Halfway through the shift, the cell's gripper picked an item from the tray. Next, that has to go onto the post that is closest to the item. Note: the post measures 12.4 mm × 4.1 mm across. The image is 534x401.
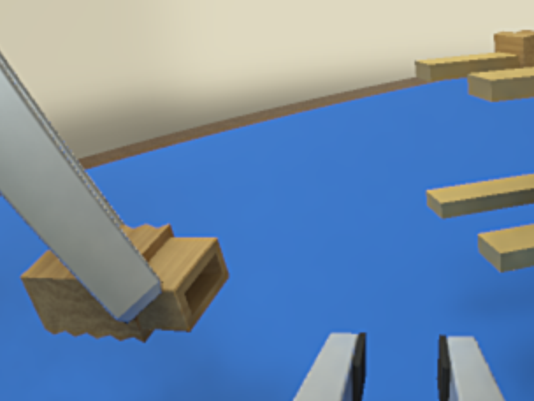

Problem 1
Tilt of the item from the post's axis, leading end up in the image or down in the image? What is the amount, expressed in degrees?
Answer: 10° down
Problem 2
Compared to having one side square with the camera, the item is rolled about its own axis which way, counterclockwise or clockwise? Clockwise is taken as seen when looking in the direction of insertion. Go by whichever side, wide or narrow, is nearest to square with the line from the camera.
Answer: Clockwise
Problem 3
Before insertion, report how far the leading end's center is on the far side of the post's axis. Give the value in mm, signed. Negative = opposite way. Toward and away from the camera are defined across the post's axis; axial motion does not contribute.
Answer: -4.6
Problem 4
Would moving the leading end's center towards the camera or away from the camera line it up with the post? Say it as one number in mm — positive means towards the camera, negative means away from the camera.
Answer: -4.6
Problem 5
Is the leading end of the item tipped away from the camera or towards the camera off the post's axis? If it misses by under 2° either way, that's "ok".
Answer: Towards
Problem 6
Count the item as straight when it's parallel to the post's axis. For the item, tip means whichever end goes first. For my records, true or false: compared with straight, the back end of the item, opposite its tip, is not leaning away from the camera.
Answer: False
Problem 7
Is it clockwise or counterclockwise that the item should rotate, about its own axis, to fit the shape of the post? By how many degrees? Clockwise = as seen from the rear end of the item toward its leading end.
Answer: 11° counterclockwise
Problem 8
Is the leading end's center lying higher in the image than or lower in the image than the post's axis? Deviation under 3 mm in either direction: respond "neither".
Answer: Higher
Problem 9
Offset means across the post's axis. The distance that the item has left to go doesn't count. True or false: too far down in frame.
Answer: False
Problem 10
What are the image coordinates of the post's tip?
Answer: (488, 252)
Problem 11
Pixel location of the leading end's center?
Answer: (204, 283)
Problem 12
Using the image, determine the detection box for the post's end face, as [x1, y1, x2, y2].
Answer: [477, 234, 501, 272]
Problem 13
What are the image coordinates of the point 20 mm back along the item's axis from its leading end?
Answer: (119, 280)
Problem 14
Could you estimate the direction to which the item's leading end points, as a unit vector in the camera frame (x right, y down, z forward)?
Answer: [0.96, 0.01, -0.29]
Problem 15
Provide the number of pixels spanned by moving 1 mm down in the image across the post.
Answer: 5.0
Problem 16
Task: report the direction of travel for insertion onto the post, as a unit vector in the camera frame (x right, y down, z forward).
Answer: [0.97, -0.18, 0.19]
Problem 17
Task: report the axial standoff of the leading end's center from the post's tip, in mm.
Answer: 56.0
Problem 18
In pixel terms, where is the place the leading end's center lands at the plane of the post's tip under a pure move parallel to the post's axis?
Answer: (492, 231)
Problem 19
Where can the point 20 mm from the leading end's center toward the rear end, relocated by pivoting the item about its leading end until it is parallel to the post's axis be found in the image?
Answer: (100, 302)
